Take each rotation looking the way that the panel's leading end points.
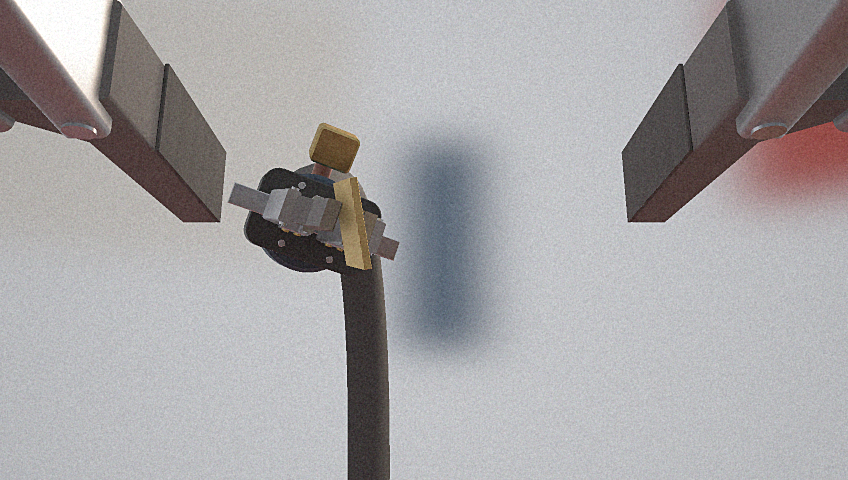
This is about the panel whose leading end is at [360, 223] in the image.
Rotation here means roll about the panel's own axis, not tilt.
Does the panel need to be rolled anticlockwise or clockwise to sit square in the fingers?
anticlockwise
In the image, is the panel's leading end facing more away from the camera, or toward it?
toward
